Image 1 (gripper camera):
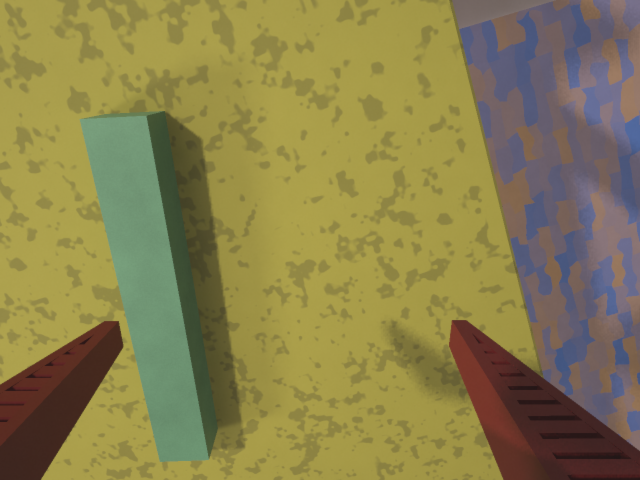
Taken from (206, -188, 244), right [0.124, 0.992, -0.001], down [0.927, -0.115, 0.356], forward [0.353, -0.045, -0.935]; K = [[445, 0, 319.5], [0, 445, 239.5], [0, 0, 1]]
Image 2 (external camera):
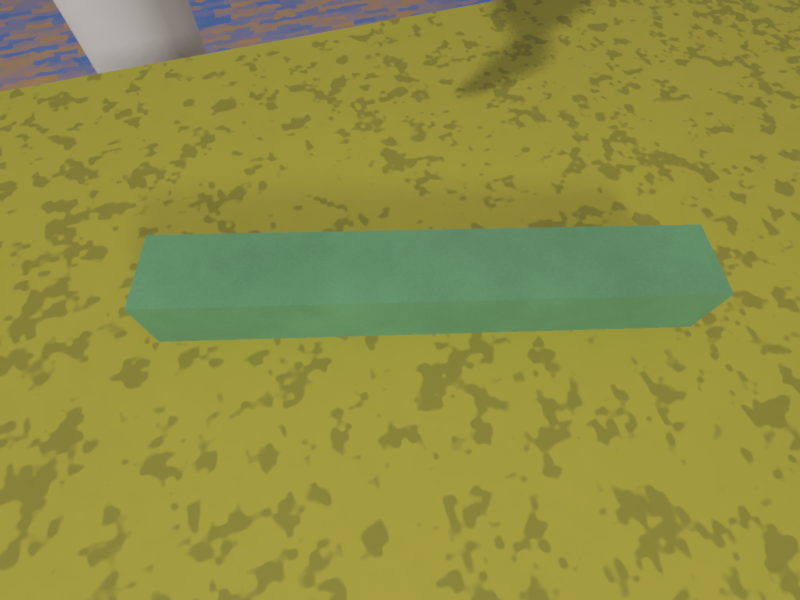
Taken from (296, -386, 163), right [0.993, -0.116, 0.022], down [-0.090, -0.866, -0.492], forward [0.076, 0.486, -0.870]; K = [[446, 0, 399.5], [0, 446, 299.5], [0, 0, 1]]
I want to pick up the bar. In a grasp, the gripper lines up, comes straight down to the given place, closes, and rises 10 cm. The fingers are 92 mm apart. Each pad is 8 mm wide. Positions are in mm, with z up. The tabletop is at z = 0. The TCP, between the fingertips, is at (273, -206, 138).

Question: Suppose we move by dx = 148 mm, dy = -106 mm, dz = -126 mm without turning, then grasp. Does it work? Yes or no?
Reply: Yes
